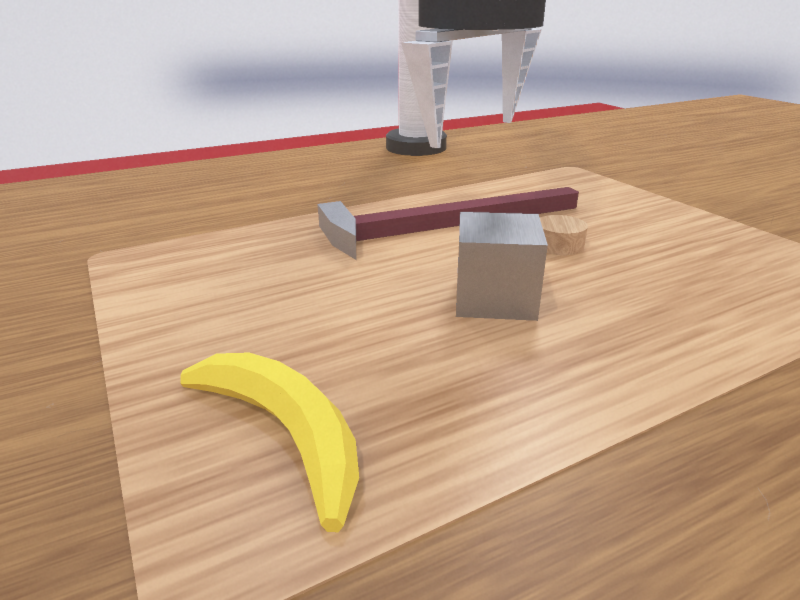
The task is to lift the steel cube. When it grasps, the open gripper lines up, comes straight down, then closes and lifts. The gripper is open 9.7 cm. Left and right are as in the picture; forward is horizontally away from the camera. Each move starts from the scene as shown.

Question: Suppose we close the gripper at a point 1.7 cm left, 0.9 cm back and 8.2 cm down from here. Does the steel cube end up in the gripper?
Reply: No.

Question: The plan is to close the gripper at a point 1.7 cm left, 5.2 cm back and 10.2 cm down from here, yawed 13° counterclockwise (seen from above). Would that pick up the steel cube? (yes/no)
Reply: no

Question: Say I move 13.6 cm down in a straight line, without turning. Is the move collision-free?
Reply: No
